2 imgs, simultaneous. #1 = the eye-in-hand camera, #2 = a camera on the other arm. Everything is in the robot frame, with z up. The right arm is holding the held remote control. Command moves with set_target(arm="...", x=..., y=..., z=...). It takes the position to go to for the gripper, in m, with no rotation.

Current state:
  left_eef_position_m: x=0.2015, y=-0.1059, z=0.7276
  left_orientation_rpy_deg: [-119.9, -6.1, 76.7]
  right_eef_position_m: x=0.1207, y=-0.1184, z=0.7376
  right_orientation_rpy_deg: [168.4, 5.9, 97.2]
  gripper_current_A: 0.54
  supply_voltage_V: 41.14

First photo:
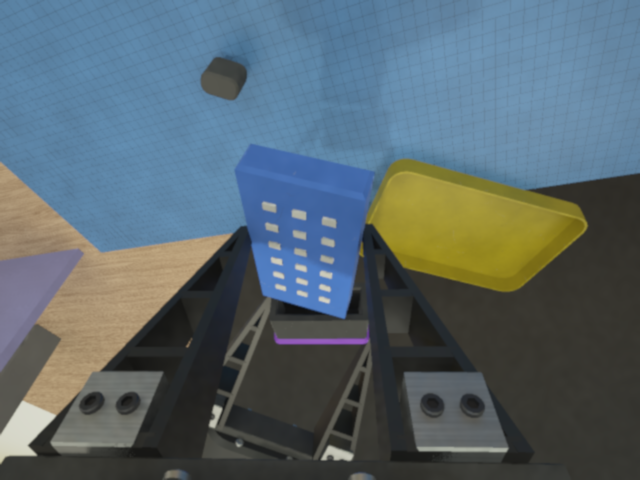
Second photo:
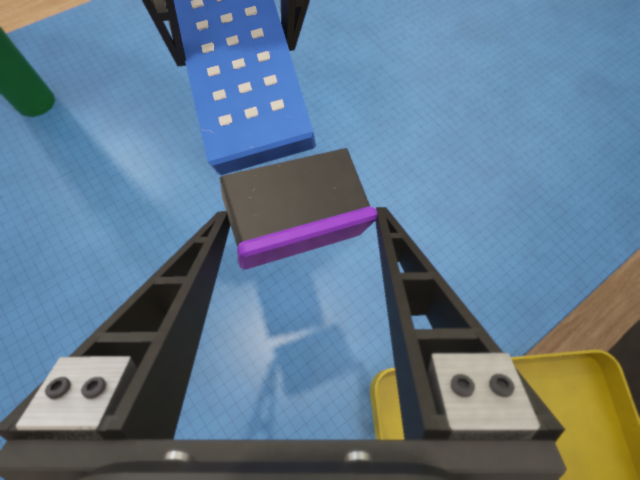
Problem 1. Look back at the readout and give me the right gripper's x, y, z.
x=0.1207, y=-0.1184, z=0.7376
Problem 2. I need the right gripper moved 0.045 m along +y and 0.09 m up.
set_target(arm="right", x=0.1207, y=-0.0734, z=0.8276)
